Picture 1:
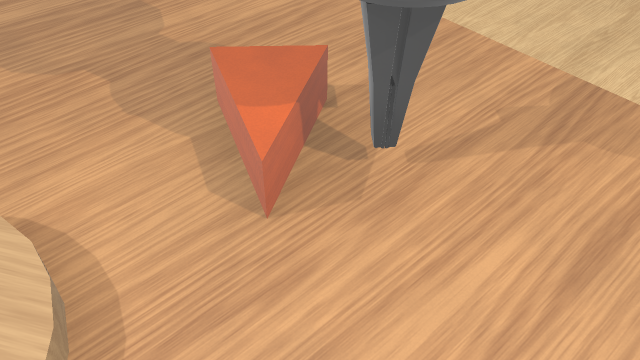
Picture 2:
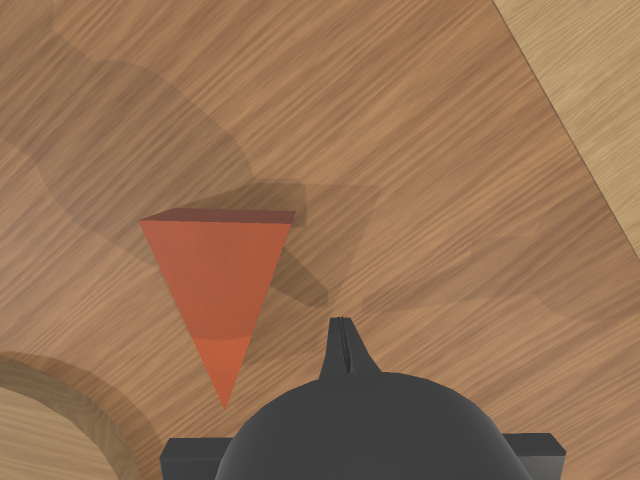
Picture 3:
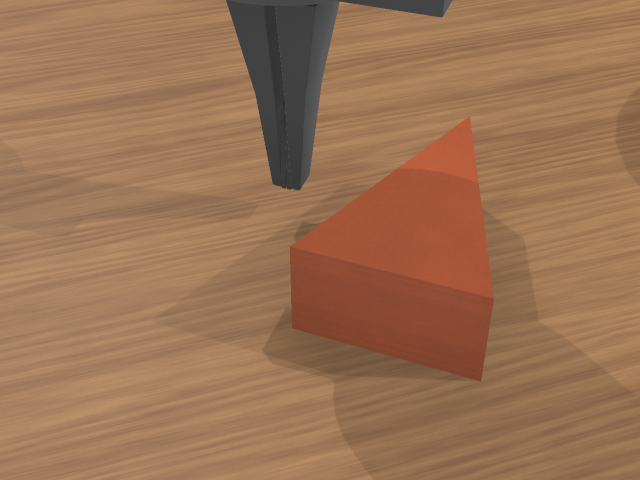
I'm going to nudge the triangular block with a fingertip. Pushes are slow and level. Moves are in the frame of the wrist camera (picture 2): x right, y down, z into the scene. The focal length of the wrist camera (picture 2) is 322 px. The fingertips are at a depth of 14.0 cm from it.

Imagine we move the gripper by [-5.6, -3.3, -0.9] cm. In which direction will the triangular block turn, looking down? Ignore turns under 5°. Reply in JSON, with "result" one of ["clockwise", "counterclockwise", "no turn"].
{"result": "counterclockwise"}
